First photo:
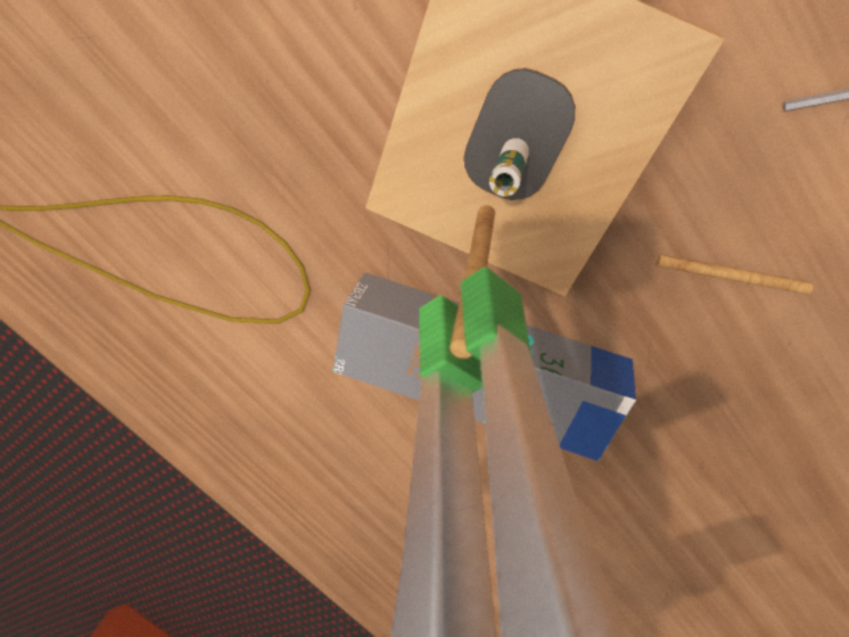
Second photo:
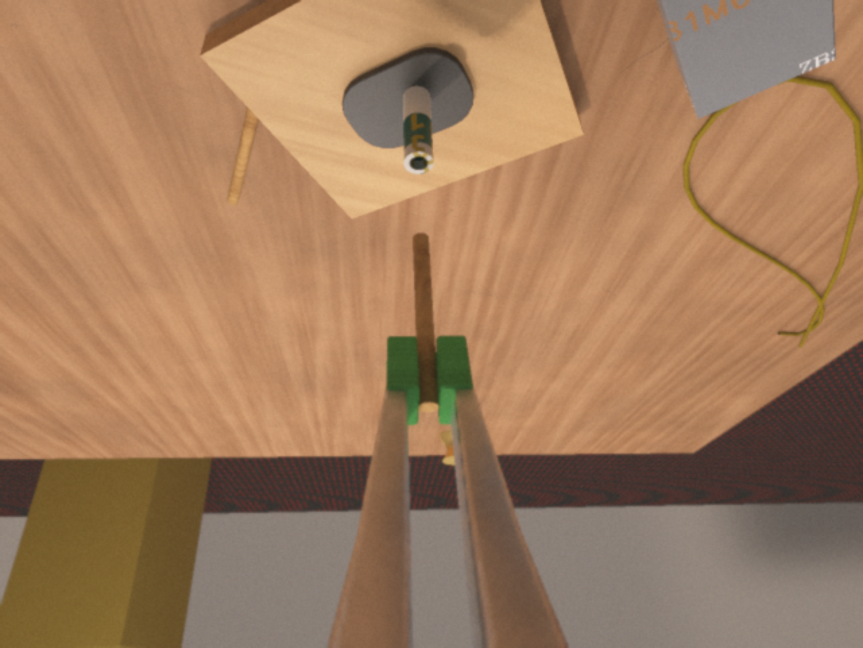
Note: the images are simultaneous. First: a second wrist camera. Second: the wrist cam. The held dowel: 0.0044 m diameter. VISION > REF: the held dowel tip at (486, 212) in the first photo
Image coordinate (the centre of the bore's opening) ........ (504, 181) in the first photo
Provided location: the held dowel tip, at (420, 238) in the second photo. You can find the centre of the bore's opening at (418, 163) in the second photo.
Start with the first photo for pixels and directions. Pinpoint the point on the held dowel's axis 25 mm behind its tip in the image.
(476, 268)

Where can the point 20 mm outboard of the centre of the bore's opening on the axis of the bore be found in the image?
(494, 209)

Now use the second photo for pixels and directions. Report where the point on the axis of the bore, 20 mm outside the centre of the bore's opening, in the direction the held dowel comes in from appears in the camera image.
(420, 217)

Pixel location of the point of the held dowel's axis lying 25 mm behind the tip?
(424, 312)

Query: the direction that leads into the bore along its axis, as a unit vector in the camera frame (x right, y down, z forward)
[-0.03, -0.86, 0.50]

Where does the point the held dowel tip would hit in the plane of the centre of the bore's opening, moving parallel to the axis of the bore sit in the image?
(418, 167)

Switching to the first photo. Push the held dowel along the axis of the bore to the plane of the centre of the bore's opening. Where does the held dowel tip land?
(500, 177)

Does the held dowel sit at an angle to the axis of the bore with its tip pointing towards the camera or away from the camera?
Towards

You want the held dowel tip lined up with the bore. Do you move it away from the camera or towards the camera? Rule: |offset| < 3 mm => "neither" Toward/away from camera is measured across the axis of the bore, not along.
neither

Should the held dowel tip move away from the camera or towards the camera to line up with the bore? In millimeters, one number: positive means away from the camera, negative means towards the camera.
+1

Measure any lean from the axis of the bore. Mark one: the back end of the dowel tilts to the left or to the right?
right

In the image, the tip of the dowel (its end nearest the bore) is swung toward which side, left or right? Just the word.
left

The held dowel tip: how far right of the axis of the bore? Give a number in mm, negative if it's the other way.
-2

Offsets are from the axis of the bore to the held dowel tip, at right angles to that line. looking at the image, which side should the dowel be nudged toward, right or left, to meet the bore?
right
